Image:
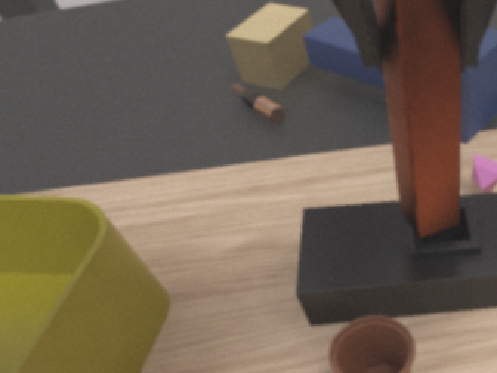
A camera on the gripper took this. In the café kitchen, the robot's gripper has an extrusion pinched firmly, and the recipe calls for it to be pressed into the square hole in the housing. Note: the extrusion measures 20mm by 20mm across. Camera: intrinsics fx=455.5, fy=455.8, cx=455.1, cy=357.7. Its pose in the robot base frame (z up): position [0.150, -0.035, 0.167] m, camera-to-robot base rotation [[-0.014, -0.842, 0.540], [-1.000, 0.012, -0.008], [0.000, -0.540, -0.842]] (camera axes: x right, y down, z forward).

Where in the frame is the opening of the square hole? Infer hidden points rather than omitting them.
(443, 225)
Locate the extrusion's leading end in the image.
(429, 216)
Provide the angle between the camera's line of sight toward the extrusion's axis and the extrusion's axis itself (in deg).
50°
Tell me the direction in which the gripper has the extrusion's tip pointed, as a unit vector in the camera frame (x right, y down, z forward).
[0.00, 0.54, 0.84]
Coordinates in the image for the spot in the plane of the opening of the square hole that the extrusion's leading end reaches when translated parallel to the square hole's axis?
(430, 230)
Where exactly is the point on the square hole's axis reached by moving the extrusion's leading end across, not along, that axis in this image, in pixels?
(443, 210)
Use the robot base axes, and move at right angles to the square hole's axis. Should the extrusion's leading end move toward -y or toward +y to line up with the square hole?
-y
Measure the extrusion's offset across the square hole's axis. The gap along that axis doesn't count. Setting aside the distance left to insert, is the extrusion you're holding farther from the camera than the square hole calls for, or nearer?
Nearer
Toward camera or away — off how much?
3 mm toward the camera.
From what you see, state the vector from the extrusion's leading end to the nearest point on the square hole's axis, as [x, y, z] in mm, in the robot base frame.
[3.4, -5.8, 0.0]
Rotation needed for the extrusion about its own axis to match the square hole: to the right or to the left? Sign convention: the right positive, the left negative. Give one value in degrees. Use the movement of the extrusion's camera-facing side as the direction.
-20
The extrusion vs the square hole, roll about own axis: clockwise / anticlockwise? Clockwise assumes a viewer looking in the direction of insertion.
Anticlockwise
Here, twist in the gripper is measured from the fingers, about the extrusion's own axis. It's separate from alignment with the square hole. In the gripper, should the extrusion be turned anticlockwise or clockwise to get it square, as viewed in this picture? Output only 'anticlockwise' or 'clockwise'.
clockwise
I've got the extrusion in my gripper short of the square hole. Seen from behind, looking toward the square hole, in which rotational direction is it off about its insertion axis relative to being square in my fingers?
Counter-clockwise
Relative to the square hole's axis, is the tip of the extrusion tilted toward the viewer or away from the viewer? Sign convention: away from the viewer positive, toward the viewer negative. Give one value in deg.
0
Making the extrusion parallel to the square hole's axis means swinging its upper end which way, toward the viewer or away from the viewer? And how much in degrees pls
0°
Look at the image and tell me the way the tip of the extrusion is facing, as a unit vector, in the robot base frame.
[0.00, 0.00, -1.00]
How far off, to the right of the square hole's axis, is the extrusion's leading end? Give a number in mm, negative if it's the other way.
-6
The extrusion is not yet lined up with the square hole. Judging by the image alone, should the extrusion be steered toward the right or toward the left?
Toward the right
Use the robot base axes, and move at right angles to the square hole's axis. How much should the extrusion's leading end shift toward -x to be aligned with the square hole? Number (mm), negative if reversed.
-3
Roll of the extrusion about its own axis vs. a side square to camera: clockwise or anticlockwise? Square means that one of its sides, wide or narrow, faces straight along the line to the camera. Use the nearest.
Anticlockwise
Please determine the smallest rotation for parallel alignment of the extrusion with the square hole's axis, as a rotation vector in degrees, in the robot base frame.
[0, 0, 0]
